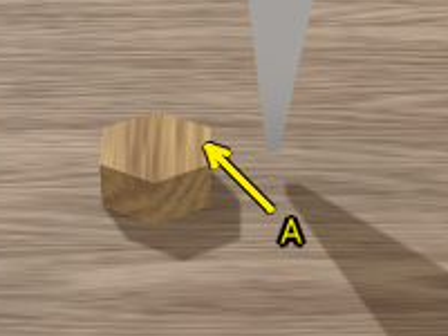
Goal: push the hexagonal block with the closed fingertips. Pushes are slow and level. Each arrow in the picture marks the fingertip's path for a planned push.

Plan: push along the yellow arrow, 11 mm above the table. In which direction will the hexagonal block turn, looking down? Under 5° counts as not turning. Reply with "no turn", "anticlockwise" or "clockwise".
anticlockwise
